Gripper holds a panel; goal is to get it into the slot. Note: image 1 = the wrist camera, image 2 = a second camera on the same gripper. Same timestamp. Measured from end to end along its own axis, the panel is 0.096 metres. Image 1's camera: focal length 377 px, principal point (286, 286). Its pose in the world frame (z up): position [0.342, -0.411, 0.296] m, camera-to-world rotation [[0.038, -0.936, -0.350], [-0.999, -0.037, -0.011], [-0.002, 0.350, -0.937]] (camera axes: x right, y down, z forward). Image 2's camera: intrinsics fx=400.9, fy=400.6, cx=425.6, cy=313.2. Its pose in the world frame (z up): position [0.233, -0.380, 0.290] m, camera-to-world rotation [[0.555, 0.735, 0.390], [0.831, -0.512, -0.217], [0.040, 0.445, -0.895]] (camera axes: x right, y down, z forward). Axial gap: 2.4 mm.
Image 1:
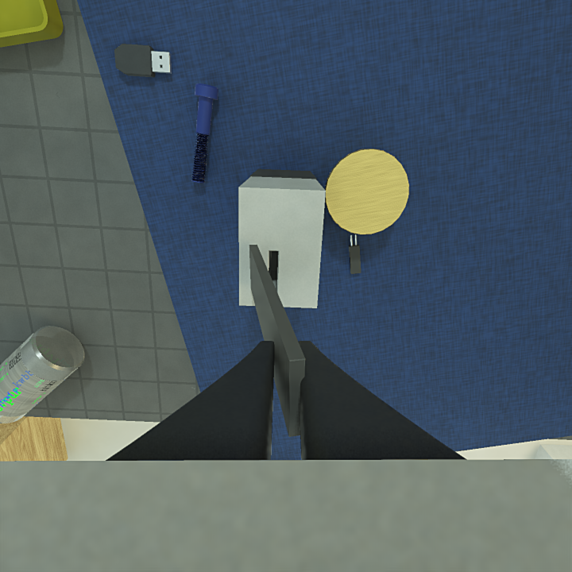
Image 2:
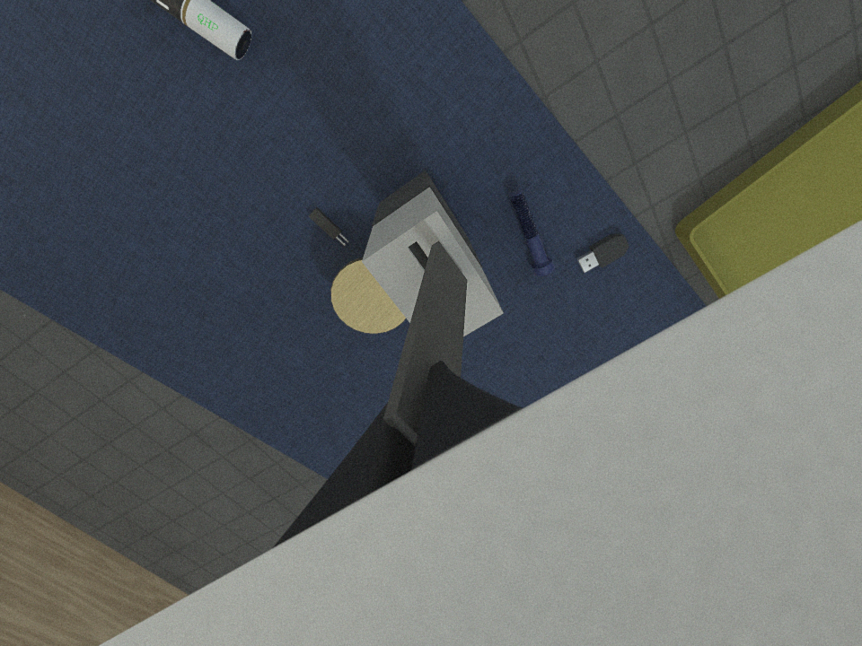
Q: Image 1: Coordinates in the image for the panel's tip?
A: (253, 266)
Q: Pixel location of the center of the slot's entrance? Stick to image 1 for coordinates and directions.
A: (273, 273)
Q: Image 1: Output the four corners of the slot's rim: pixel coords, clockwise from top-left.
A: (269, 251), (278, 251), (276, 295), (268, 295)
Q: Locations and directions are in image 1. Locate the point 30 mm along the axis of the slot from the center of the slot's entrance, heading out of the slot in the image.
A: (270, 298)
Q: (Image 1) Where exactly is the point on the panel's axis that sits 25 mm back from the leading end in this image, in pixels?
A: (260, 286)
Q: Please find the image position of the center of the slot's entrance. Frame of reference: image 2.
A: (426, 265)
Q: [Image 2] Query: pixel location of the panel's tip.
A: (449, 262)
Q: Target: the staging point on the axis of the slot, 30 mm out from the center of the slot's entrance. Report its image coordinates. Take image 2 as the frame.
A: (430, 293)
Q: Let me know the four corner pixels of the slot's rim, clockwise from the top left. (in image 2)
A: (408, 247), (416, 241), (444, 282), (436, 287)
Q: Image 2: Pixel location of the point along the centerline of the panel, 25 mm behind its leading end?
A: (445, 291)
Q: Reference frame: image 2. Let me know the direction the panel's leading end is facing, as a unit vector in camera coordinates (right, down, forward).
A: [0.12, -0.52, 0.84]
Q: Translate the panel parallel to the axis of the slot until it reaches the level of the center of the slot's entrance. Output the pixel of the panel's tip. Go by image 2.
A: (449, 260)
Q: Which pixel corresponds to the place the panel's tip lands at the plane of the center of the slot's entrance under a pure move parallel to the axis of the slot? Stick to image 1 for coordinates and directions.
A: (254, 265)
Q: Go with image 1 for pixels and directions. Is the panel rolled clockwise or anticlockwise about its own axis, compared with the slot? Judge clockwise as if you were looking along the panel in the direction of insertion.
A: anticlockwise
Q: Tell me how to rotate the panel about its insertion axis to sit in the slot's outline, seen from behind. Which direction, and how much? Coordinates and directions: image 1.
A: Clockwise, 2 degrees
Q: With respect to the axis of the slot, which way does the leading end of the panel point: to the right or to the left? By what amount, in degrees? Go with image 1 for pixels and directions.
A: left, 10°
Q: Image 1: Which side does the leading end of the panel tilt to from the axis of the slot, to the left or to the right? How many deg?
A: left, 10°
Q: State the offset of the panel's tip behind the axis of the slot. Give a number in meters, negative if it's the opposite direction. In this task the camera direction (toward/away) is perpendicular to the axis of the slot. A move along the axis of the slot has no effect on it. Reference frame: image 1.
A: -0.002
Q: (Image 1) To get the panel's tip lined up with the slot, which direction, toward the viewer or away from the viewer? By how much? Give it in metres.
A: away, 0.002 m
